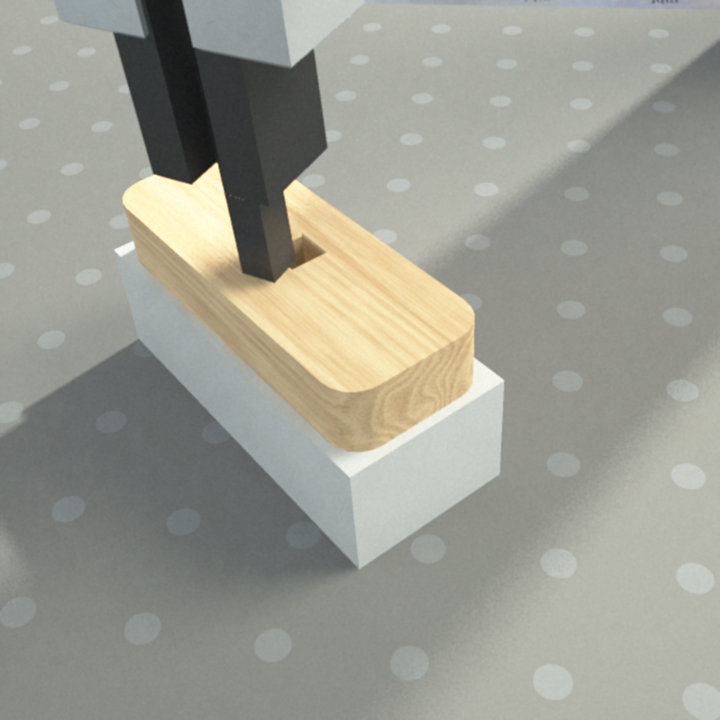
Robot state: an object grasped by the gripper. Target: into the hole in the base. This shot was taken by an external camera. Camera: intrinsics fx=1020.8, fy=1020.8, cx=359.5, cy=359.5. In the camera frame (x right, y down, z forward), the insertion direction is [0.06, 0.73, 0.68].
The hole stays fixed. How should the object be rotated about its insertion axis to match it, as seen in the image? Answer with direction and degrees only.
clockwise 22 degrees

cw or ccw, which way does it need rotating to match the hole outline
cw

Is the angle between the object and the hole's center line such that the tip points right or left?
right

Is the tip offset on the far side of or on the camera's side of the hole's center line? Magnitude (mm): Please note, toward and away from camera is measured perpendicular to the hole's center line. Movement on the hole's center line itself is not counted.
camera's side, 4.6 mm
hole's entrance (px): (296, 251)
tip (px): (269, 266)
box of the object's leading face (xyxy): [242, 250, 296, 283]
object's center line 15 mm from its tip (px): (257, 209)
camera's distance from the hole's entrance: 22.5 cm
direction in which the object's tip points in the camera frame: [0.10, 0.71, 0.69]

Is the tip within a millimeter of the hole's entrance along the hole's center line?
yes
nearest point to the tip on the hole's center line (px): (296, 250)
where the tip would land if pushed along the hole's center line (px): (269, 268)
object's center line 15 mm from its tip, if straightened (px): (260, 208)
